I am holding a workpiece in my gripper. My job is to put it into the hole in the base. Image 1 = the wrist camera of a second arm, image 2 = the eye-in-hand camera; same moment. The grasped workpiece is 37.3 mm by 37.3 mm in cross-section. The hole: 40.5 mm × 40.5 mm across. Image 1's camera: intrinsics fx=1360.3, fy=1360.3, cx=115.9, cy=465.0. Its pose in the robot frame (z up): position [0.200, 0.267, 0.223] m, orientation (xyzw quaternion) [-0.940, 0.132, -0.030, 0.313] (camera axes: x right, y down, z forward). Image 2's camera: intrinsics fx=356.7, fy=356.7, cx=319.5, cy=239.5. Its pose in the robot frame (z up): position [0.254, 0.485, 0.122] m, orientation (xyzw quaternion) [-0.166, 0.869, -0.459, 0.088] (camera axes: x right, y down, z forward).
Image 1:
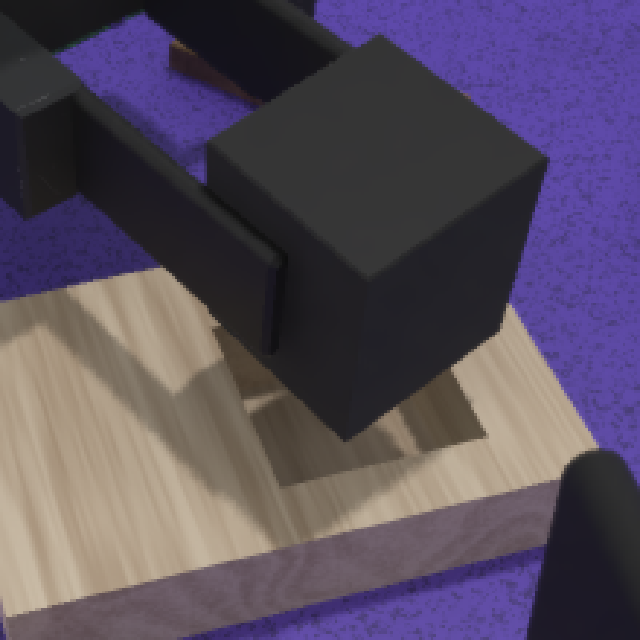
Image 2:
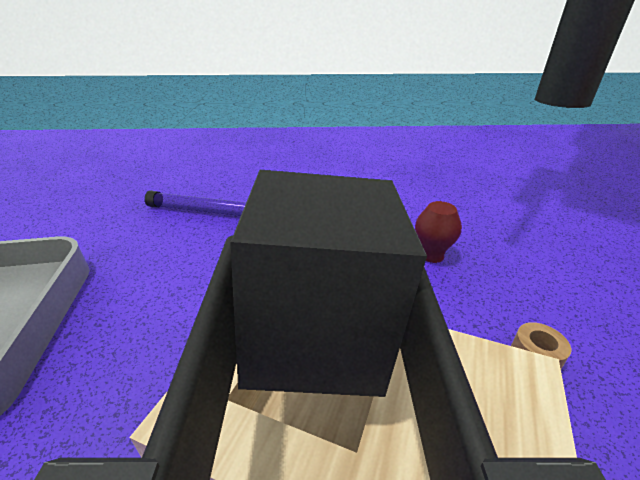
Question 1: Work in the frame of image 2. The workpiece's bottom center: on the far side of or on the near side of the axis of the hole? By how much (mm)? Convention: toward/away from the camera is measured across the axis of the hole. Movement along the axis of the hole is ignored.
near side, 1 mm
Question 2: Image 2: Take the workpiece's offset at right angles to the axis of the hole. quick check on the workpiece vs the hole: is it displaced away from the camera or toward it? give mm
toward the camera, 1 mm
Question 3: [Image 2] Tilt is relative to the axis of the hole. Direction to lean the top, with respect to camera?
Toward the camera.
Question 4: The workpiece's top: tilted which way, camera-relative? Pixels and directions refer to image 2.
Away from the camera.
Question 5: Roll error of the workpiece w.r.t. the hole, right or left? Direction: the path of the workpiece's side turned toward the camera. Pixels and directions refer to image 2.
right
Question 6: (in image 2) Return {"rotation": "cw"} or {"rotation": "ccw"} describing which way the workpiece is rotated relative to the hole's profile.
{"rotation": "ccw"}
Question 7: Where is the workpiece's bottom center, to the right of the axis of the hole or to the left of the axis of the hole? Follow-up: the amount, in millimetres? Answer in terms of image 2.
0 mm
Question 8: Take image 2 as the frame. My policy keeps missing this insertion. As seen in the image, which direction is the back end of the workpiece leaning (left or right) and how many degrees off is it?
Right, 5 degrees
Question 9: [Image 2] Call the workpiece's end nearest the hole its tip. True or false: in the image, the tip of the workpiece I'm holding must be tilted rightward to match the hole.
True
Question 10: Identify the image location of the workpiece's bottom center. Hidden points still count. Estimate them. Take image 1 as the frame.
[351, 322]
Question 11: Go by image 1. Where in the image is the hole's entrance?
[345, 380]
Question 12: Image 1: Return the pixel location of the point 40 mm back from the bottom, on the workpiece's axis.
[372, 168]
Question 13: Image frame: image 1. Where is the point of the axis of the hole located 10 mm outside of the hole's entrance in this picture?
[351, 345]
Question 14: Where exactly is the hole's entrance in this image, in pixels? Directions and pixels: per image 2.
[314, 367]
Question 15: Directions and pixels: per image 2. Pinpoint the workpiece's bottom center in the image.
[313, 338]
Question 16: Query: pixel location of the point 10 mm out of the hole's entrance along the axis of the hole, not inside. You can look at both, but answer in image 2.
[314, 346]
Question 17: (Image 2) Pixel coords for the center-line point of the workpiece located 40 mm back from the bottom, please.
[326, 220]
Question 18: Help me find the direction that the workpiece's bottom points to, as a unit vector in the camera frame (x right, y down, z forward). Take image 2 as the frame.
[-0.09, 0.85, 0.52]
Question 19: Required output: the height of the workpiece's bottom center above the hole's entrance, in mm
15 mm
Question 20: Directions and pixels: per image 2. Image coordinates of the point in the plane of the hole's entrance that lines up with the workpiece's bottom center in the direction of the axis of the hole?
[313, 369]
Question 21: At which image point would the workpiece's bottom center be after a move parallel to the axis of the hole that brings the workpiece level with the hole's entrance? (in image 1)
[342, 376]
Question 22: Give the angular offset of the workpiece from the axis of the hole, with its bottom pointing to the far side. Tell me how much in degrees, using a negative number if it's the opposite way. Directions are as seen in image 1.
6
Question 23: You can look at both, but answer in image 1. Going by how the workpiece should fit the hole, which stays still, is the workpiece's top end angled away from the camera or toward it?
The top end is angled 6 degrees toward the camera.
